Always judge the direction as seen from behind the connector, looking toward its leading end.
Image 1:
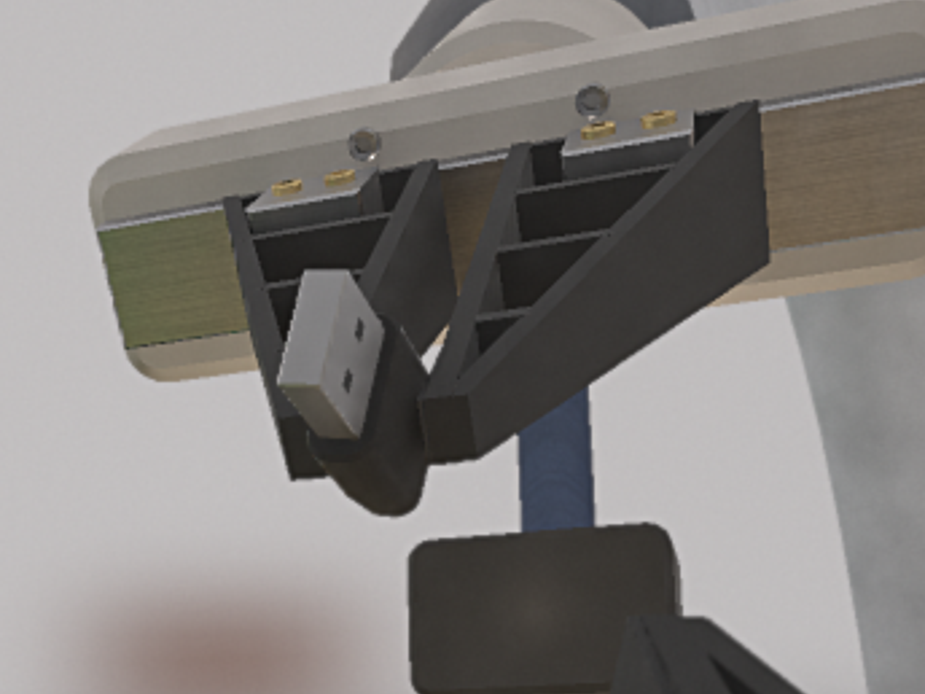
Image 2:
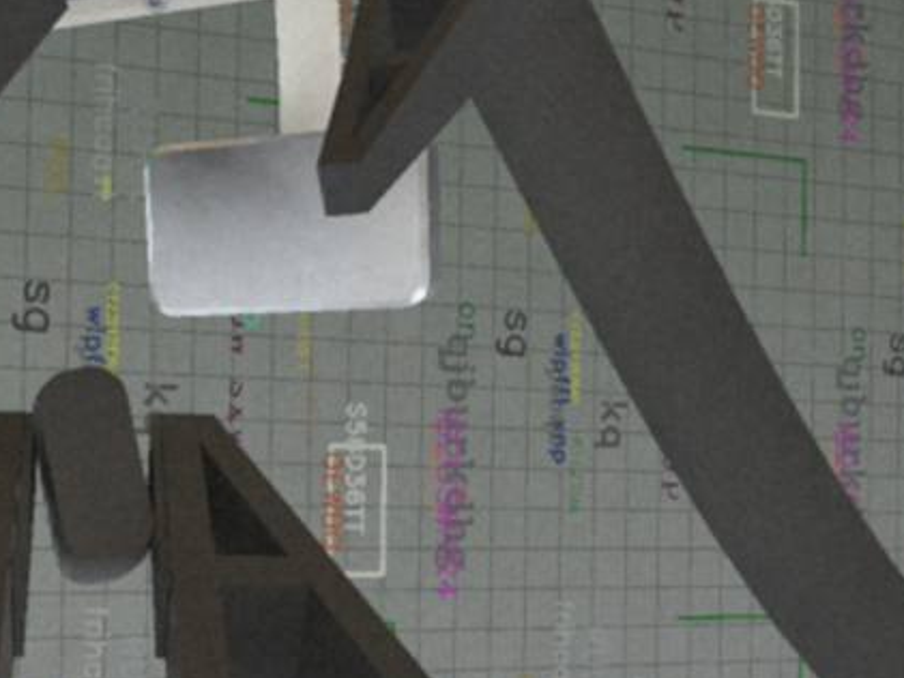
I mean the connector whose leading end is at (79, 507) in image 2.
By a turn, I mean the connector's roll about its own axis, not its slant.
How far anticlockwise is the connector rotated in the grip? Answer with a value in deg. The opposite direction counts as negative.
+12

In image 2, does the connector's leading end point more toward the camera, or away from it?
away
